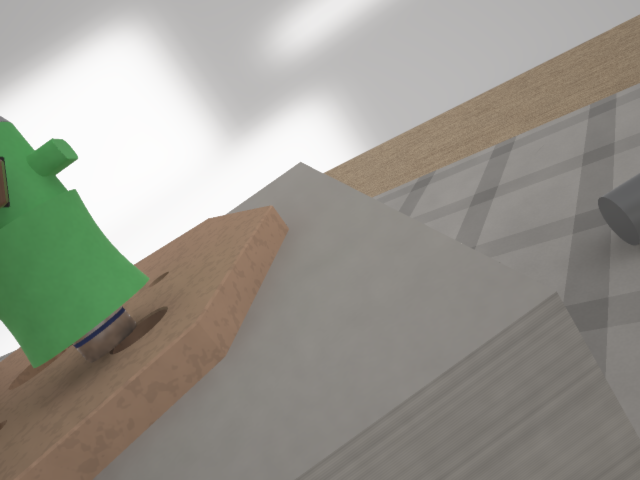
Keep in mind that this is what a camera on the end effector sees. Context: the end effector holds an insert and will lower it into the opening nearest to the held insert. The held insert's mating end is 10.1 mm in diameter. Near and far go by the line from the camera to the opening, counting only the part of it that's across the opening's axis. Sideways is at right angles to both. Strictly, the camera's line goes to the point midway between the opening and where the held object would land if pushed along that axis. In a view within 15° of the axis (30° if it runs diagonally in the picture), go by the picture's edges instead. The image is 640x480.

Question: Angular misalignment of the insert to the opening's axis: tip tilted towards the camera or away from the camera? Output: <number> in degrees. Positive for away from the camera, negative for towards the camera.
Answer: -4

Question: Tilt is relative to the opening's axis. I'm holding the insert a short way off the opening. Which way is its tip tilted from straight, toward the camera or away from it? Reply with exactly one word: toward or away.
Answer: toward

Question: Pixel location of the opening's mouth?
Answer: [139, 329]

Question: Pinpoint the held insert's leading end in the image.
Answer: [113, 343]

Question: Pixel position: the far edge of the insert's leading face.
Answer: [112, 340]

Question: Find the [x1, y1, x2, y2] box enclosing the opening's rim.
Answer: [111, 307, 166, 352]

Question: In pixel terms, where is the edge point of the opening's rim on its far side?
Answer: [134, 325]

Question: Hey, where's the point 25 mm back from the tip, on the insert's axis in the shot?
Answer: [15, 230]

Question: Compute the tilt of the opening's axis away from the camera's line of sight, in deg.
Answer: 78°

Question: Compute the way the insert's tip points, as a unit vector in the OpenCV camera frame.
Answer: [0.58, 0.79, 0.20]

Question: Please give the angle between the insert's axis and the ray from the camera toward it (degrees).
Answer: 83°

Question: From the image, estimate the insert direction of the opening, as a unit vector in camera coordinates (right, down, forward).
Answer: [0.55, 0.79, 0.28]

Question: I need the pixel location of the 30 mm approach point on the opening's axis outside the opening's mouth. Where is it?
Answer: [19, 191]

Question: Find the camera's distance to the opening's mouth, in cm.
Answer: 10.2 cm

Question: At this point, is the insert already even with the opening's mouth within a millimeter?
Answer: Yes

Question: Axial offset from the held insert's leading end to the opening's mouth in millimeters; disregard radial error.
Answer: 0.5 mm

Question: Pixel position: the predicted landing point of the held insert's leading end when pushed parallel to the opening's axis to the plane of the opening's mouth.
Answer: [115, 345]

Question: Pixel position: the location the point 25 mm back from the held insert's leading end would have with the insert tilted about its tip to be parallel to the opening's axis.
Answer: [13, 230]
